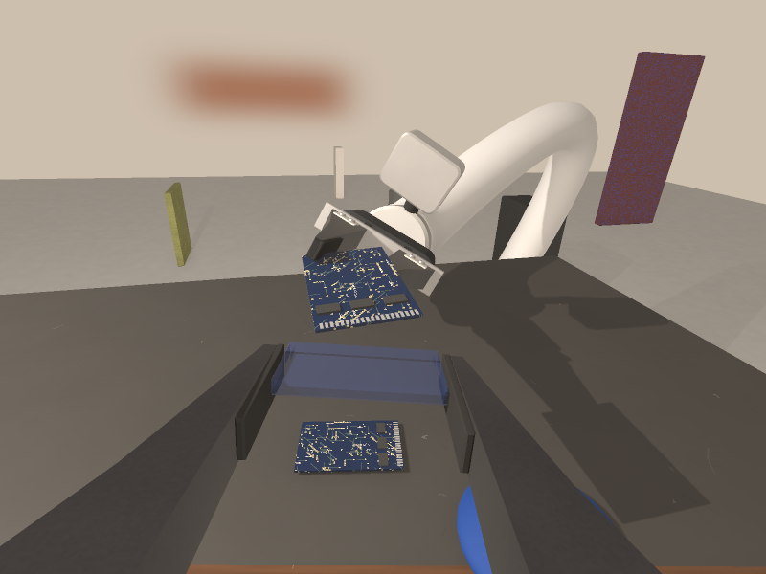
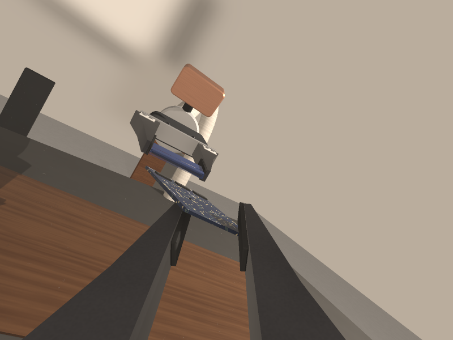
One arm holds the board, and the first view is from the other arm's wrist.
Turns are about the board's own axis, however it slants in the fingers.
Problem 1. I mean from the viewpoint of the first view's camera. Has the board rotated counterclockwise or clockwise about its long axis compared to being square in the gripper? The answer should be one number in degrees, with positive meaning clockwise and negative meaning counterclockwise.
-31

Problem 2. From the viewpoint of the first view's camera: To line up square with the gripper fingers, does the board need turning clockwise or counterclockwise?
clockwise

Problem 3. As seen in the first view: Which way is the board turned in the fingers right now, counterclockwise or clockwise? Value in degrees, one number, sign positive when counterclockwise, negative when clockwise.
+31

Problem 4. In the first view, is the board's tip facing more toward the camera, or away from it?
toward
